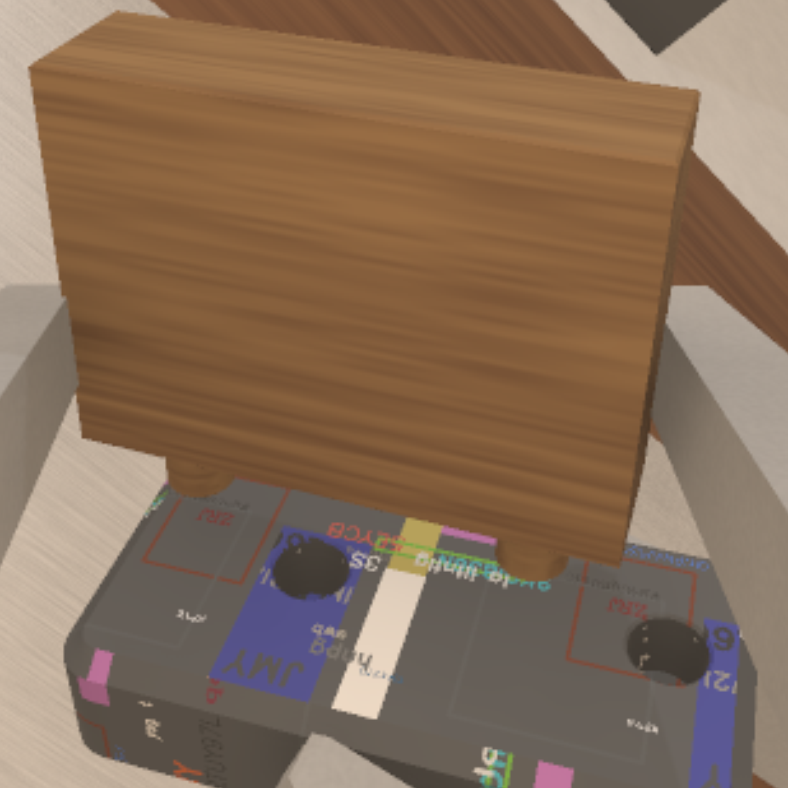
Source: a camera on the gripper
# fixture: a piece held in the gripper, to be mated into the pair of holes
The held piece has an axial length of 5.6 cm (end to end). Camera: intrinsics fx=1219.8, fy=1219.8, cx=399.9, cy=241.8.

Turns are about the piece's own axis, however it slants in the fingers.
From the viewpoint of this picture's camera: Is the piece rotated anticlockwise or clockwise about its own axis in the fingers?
clockwise
